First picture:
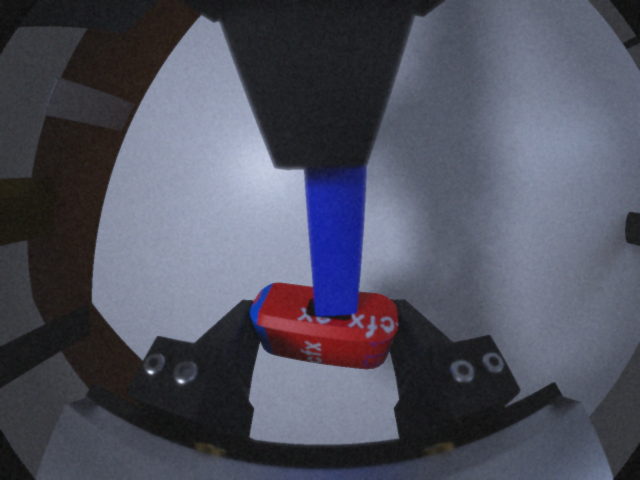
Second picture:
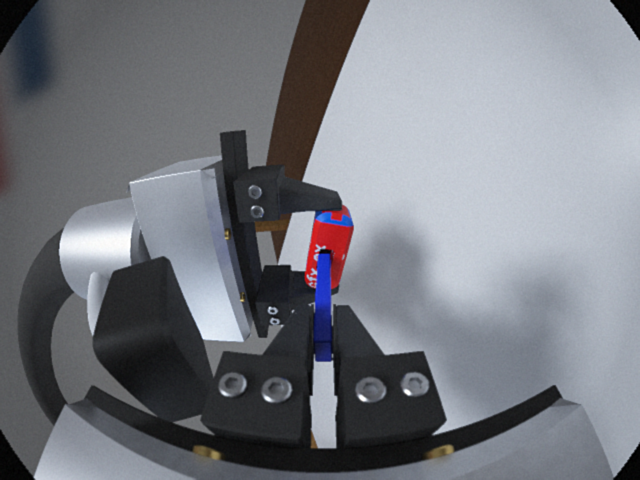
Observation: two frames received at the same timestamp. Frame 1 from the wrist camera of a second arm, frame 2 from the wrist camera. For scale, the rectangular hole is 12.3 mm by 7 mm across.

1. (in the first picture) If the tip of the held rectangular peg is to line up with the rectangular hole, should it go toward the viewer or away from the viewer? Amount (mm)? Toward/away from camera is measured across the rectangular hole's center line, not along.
0 mm

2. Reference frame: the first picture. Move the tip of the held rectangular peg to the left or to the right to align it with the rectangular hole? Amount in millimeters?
2 mm left

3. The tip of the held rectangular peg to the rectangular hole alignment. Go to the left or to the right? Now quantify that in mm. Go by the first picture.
2 mm left

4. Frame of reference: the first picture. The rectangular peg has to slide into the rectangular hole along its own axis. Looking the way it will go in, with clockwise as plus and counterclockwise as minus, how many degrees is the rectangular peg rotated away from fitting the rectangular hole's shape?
-13°

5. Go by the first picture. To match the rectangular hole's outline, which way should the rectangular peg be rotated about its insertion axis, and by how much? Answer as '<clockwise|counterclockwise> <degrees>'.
clockwise 13

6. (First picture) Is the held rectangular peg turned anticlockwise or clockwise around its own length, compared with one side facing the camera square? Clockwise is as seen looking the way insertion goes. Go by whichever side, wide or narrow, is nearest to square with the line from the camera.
Anticlockwise

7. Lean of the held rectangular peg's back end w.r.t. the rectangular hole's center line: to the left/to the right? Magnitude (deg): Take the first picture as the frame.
1° left
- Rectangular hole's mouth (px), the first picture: (329, 308)
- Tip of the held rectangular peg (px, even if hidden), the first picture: (335, 308)
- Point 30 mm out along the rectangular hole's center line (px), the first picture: (329, 203)
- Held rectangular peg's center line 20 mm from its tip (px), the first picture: (335, 246)
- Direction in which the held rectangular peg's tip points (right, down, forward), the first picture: [0.03, 0.84, 0.54]
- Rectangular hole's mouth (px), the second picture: (325, 260)
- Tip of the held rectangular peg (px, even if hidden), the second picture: (324, 263)
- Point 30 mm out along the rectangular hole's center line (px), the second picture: (325, 304)
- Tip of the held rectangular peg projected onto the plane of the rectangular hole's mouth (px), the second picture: (324, 263)
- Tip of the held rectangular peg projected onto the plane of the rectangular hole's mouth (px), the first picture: (335, 309)
